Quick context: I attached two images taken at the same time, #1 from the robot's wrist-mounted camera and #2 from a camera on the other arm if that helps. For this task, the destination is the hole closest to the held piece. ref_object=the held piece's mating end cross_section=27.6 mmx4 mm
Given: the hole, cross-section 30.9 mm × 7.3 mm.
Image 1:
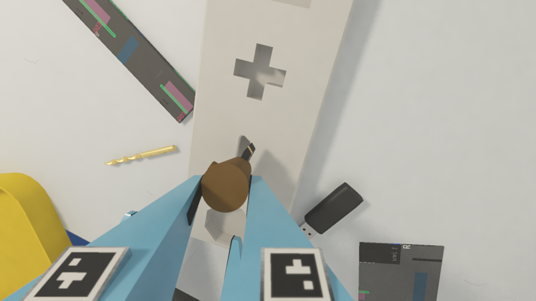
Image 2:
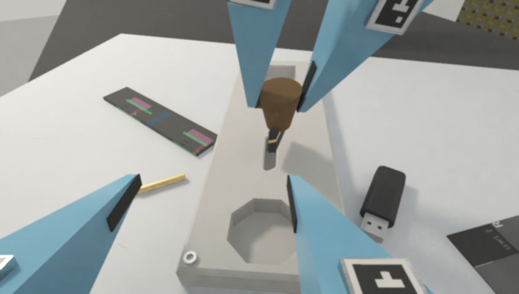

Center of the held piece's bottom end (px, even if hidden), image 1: (245, 161)
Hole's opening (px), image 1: (241, 159)
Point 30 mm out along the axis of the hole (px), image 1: (224, 179)
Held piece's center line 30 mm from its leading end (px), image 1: (227, 183)
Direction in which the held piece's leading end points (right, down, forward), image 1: [0.20, -0.32, 0.93]
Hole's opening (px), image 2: (270, 152)
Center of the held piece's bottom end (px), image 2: (277, 140)
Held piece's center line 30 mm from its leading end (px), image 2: (279, 97)
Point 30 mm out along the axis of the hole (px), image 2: (271, 112)
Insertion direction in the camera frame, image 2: [0.01, 0.76, 0.66]
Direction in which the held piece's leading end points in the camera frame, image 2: [0.01, 0.76, 0.66]
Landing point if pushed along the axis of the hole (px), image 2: (277, 149)
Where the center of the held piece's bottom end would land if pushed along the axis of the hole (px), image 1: (248, 157)

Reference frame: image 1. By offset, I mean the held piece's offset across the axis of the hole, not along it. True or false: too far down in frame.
False

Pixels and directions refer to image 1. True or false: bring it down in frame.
True

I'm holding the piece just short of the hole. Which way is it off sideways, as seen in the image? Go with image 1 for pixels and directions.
Right.

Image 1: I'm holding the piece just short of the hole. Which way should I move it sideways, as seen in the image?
Left.

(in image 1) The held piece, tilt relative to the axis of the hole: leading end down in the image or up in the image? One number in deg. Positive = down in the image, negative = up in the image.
0.0

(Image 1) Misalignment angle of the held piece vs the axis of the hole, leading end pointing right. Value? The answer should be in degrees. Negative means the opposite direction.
0.0

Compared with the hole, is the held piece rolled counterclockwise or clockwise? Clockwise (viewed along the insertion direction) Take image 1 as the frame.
Clockwise
